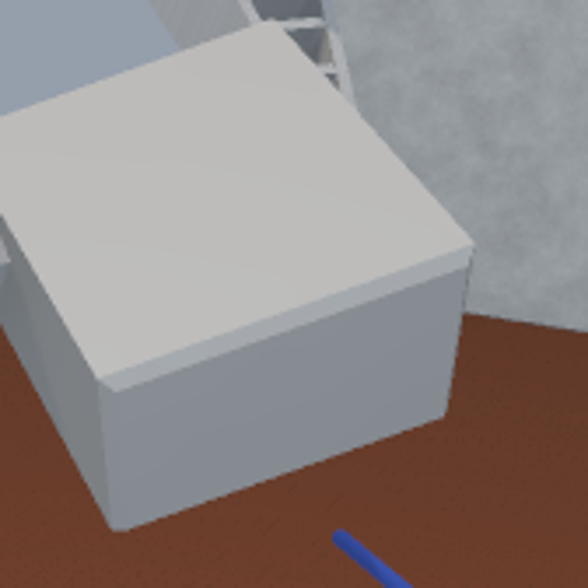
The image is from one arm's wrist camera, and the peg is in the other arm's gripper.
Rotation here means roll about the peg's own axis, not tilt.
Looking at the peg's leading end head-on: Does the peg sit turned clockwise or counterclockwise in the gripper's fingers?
counterclockwise
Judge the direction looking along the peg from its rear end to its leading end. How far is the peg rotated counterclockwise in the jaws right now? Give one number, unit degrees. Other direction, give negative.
-18
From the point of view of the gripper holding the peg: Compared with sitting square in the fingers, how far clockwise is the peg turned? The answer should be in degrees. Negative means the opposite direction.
18
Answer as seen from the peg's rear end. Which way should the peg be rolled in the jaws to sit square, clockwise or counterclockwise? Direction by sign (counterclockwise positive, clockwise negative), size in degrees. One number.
18
